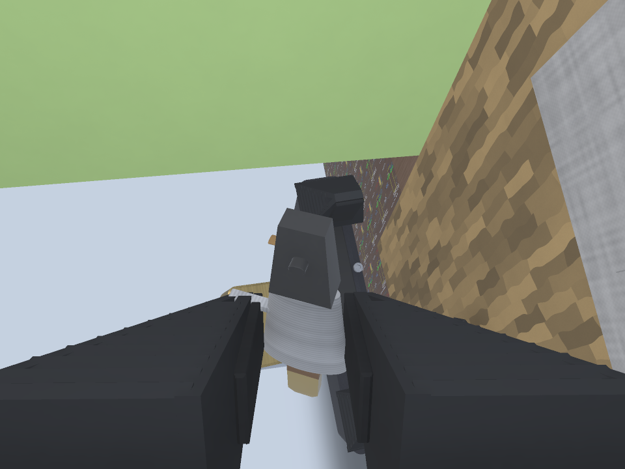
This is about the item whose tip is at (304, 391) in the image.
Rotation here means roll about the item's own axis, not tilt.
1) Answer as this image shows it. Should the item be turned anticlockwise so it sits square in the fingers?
Yes
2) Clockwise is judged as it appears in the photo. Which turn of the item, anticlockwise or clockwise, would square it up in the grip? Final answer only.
Anticlockwise
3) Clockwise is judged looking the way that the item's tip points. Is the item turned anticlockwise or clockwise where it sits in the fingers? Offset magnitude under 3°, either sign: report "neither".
Clockwise
